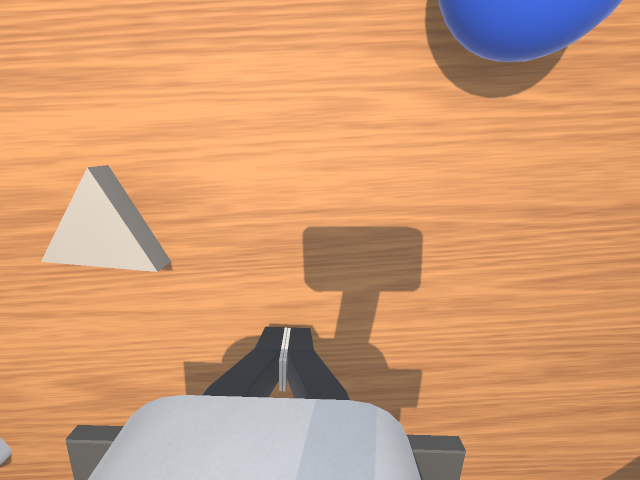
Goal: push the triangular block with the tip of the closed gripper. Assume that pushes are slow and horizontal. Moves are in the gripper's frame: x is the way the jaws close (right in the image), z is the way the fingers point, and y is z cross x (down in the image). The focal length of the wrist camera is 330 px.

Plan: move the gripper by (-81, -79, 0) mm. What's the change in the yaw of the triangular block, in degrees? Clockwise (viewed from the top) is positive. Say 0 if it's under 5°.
-12

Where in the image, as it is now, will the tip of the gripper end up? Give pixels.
(94, 167)

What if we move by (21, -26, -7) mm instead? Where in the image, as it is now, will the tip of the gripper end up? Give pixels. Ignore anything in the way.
(334, 301)

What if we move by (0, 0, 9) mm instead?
(288, 331)

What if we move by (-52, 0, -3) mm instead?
(177, 341)

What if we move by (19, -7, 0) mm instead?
(327, 331)
